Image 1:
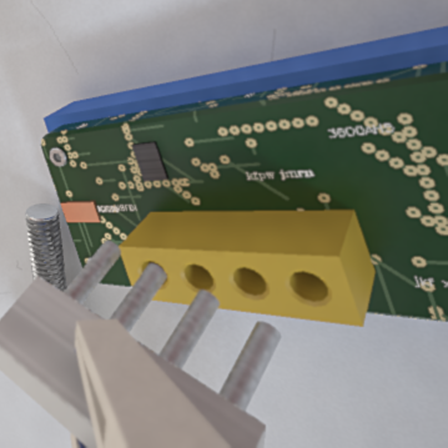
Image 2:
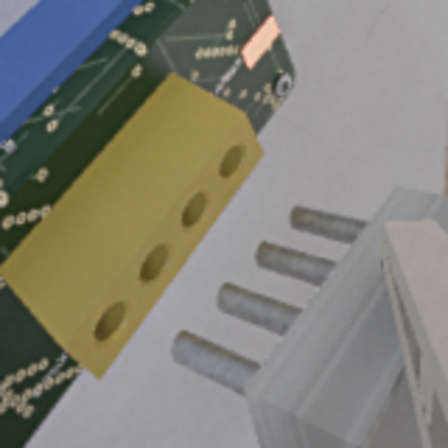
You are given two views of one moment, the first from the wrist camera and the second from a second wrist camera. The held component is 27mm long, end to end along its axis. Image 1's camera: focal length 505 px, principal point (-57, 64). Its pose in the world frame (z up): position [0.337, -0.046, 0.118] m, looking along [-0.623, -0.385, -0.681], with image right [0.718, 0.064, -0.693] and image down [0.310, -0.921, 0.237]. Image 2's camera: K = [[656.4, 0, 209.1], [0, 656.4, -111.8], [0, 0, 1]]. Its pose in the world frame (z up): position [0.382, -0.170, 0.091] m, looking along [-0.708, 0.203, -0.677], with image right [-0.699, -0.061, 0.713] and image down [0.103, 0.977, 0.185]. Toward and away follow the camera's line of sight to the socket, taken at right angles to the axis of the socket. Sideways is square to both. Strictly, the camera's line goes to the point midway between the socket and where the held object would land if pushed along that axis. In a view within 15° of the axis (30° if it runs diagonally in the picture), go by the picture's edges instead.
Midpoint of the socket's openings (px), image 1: (222, 280)
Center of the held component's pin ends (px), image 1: (182, 284)
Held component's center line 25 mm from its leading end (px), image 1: (92, 421)
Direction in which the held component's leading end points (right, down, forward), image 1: [0.71, -0.50, 0.50]
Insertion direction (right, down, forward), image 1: [0.69, -0.24, 0.68]
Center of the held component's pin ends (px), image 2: (244, 275)
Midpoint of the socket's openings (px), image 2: (177, 238)
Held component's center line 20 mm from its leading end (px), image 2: (389, 323)
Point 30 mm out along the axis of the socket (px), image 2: (382, 402)
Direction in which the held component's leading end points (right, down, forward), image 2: [-0.73, 0.14, 0.67]
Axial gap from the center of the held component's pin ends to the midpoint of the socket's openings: 8.5 mm
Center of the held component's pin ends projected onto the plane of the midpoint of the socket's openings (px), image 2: (197, 238)
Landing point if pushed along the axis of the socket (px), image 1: (200, 257)
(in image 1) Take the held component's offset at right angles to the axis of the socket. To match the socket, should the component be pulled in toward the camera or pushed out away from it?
Pushed out
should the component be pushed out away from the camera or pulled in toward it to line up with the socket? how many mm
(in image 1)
pushed out away from the camera, 1.6 mm
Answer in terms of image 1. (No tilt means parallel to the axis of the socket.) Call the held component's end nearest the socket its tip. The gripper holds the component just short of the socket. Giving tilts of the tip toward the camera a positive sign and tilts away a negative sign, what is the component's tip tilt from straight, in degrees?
+19°
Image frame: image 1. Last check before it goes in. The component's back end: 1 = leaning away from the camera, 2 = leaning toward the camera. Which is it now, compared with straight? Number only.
1
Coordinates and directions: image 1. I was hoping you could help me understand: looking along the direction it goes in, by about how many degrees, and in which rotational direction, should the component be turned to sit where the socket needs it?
24° counterclockwise
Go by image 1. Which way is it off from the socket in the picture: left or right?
Left
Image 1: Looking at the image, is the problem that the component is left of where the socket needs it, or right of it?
It's left of it.
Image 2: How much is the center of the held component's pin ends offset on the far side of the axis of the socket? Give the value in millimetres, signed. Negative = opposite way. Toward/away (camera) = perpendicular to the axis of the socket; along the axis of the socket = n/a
+4.2
